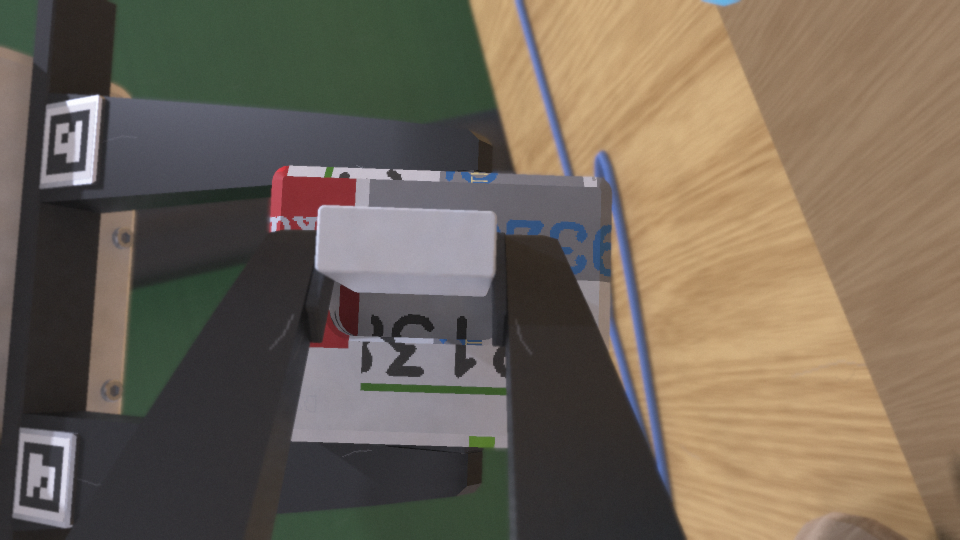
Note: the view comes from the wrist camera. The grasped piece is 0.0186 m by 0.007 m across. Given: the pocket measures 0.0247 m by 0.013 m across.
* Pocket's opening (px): [419, 290]
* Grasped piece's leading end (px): [420, 269]
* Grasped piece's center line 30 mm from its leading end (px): [407, 242]
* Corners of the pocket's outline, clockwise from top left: [332, 240], [509, 247], [506, 340], [327, 334]
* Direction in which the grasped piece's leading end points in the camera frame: [-0.02, 0.09, 1.00]
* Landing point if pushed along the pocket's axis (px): [420, 269]
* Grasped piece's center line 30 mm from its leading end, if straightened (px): [406, 241]

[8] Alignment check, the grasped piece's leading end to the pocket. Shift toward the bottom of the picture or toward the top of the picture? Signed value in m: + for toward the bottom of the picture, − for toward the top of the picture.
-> 0.0030

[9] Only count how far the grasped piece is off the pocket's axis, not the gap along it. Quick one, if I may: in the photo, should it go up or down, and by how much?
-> Down, 3.0 mm

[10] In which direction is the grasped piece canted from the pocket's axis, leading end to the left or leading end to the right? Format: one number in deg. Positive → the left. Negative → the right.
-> 0.1

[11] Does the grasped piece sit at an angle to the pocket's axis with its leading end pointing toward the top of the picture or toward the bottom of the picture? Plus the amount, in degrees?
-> Up, 0.2°
